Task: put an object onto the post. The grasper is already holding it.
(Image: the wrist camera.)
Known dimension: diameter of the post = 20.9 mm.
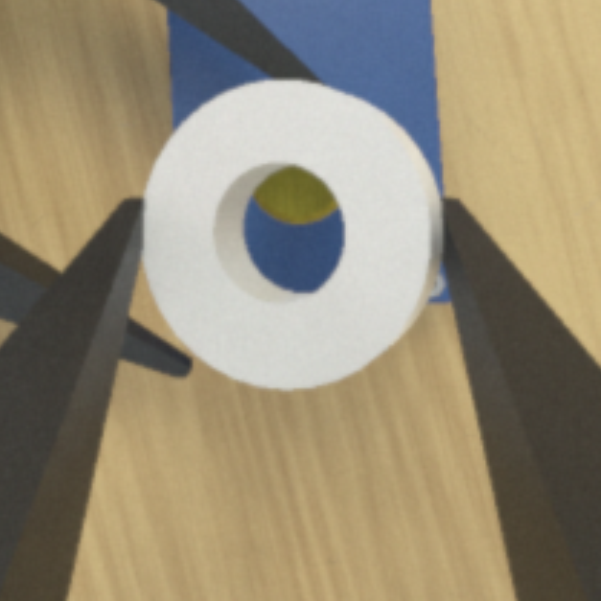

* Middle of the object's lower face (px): (302, 228)
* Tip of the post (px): (299, 171)
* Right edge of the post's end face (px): (344, 171)
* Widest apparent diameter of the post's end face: 91 px
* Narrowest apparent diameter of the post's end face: 90 px
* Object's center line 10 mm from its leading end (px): (285, 231)
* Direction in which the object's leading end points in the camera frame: [0.32, 0.08, 0.95]
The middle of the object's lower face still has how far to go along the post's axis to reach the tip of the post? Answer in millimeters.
Can't tell exactly from nearly end-on: about 4 to 23 mm. A look from the side would settle it.
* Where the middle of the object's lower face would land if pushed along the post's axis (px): (302, 224)
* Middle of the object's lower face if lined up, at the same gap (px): (299, 172)
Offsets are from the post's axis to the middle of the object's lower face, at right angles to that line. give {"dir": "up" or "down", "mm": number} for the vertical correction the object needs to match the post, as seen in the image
{"dir": "up", "mm": 10.3}
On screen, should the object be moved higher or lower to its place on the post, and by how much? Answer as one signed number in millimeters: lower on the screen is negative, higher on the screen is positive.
+10.3 mm
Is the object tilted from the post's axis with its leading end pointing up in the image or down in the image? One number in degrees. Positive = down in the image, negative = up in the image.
2.6
